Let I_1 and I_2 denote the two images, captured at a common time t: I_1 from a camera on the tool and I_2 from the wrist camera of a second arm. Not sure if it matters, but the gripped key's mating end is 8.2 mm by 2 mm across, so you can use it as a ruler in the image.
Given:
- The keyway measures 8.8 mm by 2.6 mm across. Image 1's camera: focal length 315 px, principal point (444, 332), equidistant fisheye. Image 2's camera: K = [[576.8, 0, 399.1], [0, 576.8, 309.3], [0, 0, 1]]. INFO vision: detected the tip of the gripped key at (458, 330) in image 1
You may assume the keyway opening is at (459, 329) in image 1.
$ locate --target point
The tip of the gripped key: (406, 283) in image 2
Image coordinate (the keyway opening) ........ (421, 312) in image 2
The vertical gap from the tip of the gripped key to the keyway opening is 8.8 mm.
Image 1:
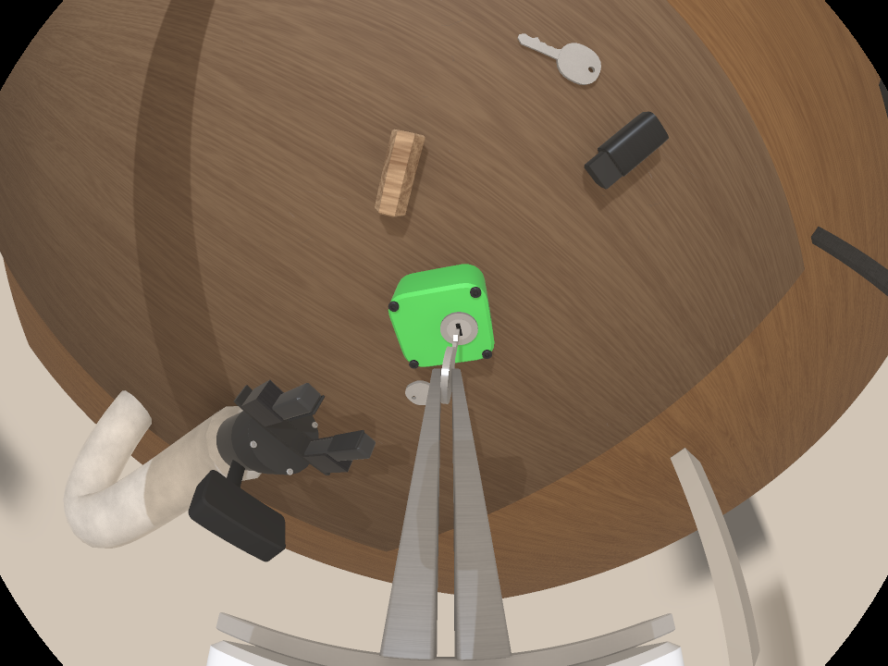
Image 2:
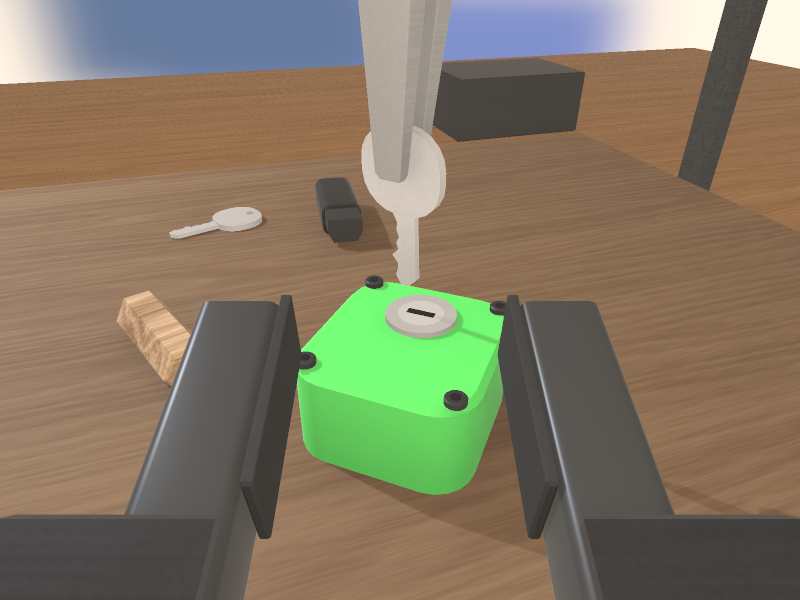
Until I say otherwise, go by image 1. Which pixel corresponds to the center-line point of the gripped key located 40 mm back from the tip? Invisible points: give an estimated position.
(446, 381)

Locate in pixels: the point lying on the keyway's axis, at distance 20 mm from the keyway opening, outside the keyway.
(458, 350)

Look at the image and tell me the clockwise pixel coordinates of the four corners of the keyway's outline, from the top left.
(455, 323), (459, 323), (462, 335), (458, 336)

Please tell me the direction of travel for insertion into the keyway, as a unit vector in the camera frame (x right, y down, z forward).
[0.06, -0.56, 0.83]

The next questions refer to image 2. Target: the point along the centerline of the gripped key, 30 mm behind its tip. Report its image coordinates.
(403, 192)

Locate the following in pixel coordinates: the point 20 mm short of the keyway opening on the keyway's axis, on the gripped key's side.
(422, 254)

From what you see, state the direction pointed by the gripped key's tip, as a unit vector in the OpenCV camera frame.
[0.03, 0.79, 0.61]

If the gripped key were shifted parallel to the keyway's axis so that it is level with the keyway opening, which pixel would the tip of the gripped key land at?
(405, 308)

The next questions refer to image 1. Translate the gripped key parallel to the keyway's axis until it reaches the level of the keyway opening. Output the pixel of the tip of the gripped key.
(458, 322)

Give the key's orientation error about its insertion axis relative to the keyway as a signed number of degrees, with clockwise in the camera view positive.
12.3°

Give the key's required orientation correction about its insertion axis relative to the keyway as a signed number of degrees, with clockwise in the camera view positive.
-12.3°

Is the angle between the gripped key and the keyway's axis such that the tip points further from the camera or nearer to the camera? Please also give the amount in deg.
Nearer, 1.1°

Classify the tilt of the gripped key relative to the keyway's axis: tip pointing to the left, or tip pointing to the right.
Right

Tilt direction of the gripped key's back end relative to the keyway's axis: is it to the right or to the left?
Left

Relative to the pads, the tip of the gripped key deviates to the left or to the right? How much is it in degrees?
Right, 8.8°

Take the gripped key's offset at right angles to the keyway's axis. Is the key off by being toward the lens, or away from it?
Toward the lens, 5 mm.

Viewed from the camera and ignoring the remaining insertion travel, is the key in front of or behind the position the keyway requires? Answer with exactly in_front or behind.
in_front
